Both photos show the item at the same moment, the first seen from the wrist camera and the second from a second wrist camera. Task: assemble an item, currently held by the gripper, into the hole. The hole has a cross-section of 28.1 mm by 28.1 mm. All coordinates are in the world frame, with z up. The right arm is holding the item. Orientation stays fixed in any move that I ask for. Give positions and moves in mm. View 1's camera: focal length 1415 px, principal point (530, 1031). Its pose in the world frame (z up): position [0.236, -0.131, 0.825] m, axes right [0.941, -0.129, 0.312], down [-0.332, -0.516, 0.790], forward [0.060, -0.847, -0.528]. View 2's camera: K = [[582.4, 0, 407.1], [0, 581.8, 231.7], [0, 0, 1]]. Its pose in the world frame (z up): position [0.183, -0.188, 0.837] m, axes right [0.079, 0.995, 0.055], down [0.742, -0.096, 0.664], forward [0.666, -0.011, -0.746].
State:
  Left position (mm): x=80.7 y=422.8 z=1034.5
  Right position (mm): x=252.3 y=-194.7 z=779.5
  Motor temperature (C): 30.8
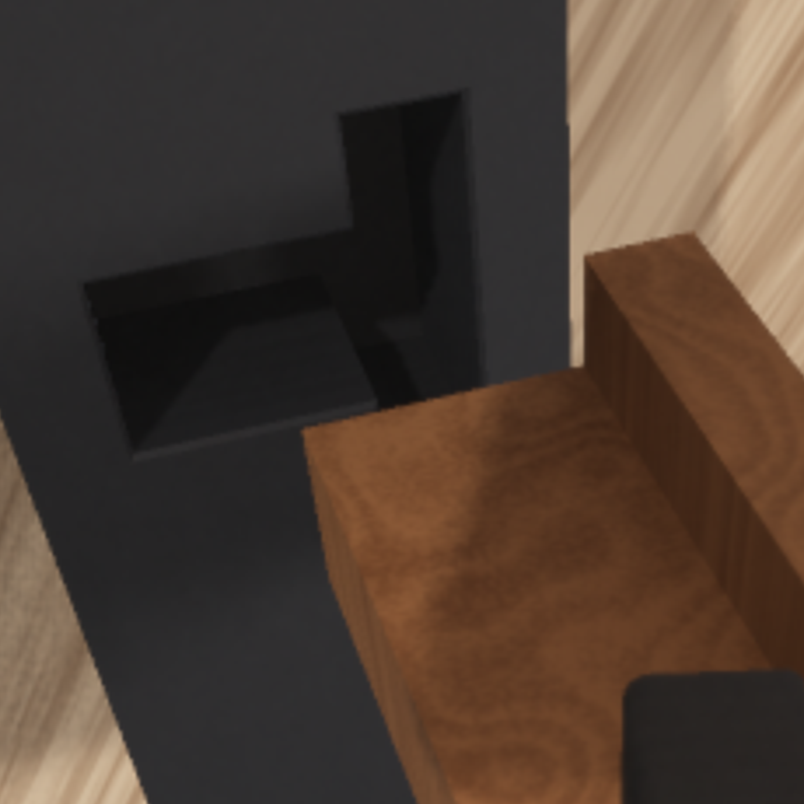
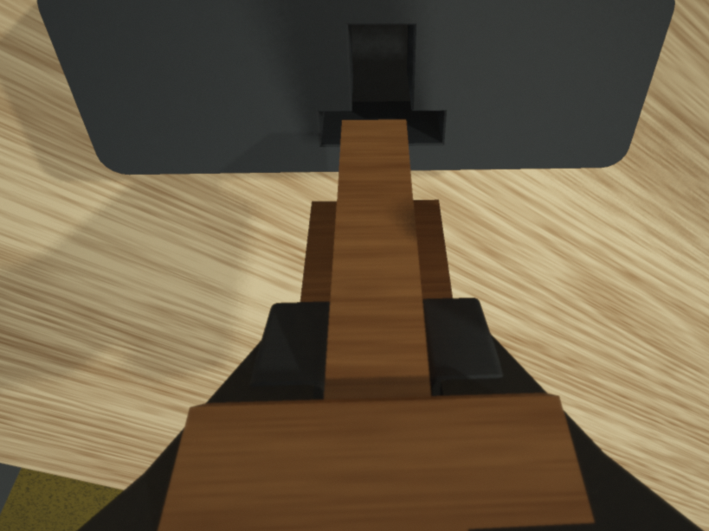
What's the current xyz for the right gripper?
x=252.3 y=-194.7 z=779.5
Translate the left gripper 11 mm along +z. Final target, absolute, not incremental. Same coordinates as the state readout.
x=80.7 y=422.8 z=1045.5
